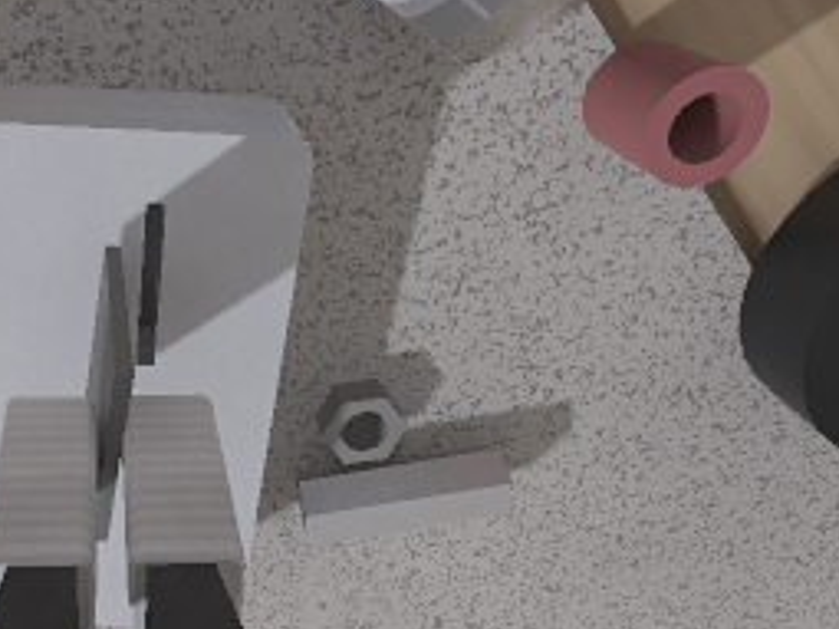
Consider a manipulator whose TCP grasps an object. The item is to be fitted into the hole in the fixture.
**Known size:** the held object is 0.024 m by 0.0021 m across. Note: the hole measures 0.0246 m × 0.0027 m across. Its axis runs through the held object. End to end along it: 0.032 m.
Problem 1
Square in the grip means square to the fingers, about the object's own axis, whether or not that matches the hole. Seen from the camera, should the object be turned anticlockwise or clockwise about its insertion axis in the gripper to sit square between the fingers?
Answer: Anticlockwise

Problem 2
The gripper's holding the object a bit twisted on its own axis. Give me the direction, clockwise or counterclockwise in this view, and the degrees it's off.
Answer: Clockwise, 7.7°

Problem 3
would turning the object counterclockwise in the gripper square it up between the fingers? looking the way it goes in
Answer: yes

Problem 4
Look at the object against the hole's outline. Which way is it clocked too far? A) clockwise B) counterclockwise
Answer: A

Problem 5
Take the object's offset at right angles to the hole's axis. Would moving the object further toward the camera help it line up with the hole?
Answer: Yes

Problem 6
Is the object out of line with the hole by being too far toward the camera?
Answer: No

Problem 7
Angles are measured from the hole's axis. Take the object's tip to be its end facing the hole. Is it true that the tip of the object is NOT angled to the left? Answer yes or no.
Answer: no

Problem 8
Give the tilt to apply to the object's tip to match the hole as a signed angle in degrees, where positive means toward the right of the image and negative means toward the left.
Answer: +3.0°

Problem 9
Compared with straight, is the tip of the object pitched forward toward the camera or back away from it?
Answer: The tip is pitched forward toward the camera.

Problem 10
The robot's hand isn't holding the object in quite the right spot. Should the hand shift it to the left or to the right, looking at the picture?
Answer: It should shift it to the right.

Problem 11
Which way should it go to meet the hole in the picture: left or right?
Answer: Right
